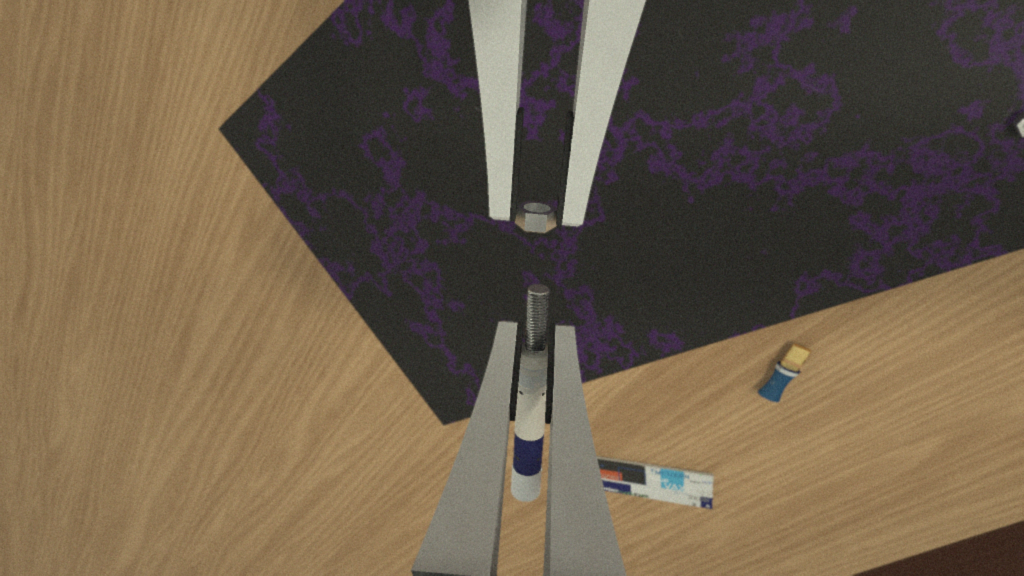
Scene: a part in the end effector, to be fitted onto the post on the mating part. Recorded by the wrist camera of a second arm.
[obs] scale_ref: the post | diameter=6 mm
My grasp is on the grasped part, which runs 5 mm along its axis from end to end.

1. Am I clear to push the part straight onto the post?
No. Swing the part's back end 2° away from the camera, pivoting on its leading end. Shift the part 2 mm right and 7 mm toward the camera. Then push it straight on.
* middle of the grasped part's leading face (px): x=535, y=225
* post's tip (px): x=538, y=288
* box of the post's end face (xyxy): [528, 284, 549, 293]
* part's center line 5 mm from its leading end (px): x=537, y=207
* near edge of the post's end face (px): x=538, y=293
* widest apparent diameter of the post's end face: 21 px
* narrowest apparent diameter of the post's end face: 9 px
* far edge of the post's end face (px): x=538, y=284
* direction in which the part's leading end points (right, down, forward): [-0.06, 0.87, 0.49]
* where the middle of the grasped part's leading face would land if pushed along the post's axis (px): x=532, y=277
